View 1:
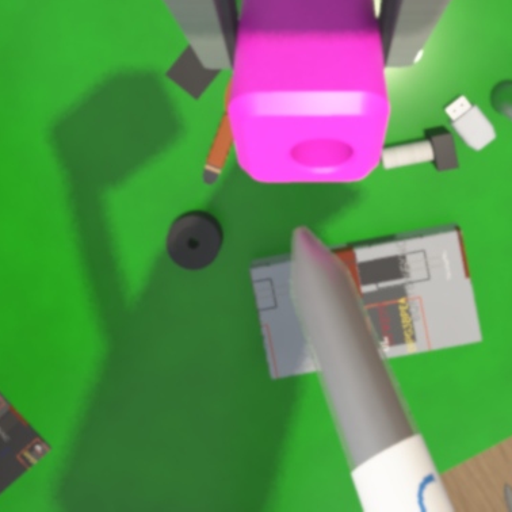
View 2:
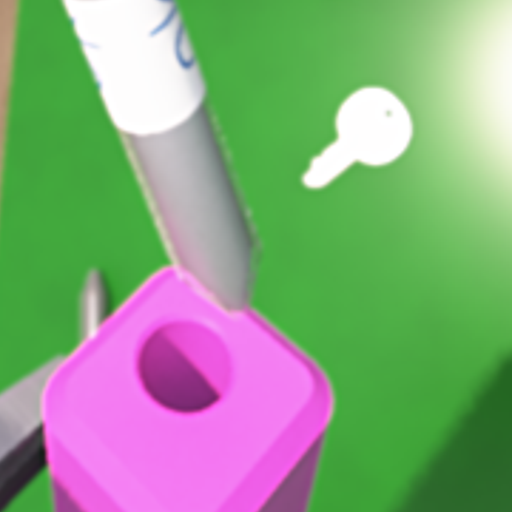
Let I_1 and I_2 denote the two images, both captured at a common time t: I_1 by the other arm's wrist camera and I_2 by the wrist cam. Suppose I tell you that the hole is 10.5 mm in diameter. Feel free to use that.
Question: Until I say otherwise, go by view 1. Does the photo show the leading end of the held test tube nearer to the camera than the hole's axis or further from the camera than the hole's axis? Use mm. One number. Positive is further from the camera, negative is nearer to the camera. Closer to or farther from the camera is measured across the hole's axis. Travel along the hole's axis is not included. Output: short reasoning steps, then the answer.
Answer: View 1: tip at (299, 230), hole at (321, 156)
View 2: tip at (238, 310), hole at (185, 362)
Let g be the gap along the axis, d the offset away from view 1's camera, and s the offset to the right in view 1
s ≈ -3.7 mm
In view 1 it looks 11.1 mm out along the axis: 0.88 g + 0.48 d + 0.01 s = 11.1
In view 2 it looks 5.2 mm across the axis (right is positive): 0.61 d - 0.79 s = 5.2
Solving: g = 10.6 mm, d = 3.7 mm
So: 3.7

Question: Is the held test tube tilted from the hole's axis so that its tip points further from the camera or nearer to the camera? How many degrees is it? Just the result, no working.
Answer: 4° further

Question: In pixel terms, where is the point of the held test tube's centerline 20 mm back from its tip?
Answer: (354, 371)

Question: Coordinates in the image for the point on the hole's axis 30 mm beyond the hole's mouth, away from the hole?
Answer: (327, 375)

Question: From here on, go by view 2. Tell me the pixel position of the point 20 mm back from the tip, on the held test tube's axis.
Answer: (184, 168)

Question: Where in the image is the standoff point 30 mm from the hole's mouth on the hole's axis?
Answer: (195, 201)

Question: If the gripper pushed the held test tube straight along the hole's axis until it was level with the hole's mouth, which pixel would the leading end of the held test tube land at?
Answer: (233, 361)

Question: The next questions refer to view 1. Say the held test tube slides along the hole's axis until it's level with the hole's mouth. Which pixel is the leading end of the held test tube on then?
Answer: (299, 167)

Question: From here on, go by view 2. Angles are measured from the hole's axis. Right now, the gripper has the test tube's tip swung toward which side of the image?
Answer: Right

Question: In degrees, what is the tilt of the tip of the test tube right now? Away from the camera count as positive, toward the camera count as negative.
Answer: -10°

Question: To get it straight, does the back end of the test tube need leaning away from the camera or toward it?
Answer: Toward the camera
